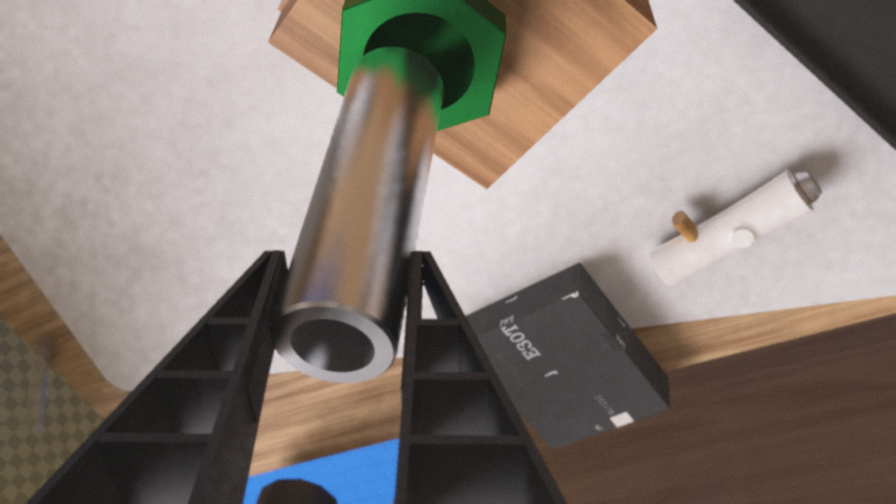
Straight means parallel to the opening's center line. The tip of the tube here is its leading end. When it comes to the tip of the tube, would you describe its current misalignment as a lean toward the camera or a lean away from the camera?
Toward

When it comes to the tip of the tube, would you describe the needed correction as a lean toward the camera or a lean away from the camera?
Away

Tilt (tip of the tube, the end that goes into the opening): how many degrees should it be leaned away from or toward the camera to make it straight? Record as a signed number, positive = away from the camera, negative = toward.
4°

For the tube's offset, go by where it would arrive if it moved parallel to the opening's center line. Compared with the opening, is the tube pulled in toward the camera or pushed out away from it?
Pushed out

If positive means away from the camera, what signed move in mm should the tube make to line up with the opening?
-5.0 mm

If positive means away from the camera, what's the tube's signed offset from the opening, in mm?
+5.0 mm

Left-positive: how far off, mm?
4.5 mm

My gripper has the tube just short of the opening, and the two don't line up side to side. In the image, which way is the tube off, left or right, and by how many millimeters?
Left, 4.5 mm

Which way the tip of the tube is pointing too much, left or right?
It points too much to the right.

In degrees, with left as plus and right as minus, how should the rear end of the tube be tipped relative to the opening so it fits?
-3°

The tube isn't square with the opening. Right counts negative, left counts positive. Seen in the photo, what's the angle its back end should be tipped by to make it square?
-3°
